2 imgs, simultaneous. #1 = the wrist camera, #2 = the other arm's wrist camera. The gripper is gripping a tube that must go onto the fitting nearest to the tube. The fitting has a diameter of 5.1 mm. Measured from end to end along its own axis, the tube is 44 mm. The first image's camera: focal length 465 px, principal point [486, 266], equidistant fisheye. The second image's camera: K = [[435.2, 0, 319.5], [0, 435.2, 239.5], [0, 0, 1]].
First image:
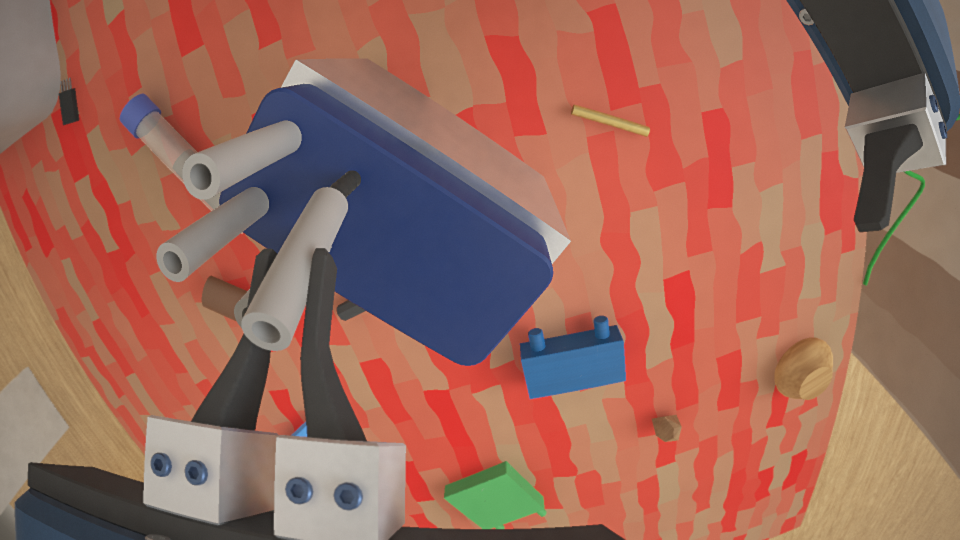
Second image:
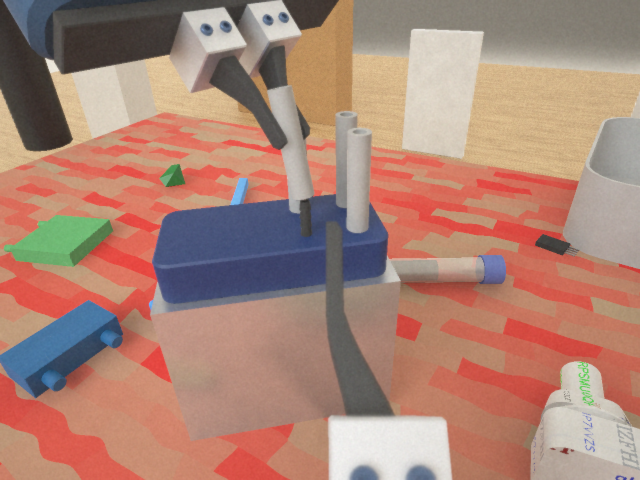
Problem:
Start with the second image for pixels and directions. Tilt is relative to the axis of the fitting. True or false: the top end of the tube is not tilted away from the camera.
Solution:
False

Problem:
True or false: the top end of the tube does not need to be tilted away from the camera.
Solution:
True

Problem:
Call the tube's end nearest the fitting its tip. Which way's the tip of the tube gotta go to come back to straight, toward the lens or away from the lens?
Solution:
Away

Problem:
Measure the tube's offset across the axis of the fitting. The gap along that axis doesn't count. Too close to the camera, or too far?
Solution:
Too far.

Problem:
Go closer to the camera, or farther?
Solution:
Closer.

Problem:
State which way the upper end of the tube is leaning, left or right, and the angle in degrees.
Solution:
Left, 9 degrees
